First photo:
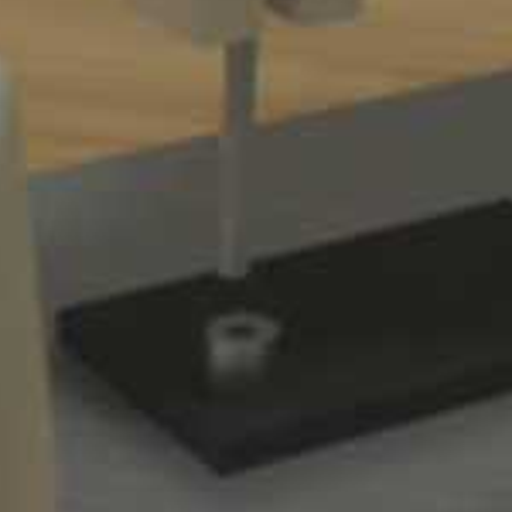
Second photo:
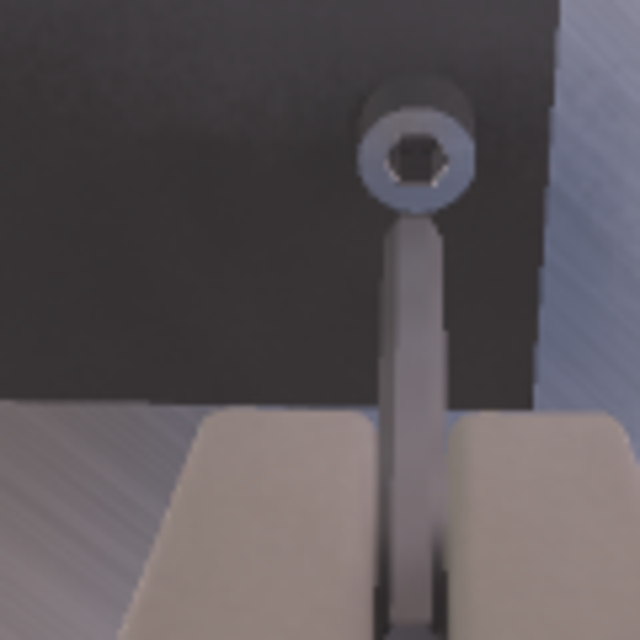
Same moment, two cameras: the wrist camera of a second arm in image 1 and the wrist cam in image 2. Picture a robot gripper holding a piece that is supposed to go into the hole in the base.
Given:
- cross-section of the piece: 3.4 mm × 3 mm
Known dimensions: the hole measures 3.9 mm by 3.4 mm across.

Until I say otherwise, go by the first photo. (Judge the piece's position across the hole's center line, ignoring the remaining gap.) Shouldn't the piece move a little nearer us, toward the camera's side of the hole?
Yes
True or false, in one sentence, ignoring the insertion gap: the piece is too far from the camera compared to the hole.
True, it is too far from the camera.
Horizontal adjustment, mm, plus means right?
1.1 mm
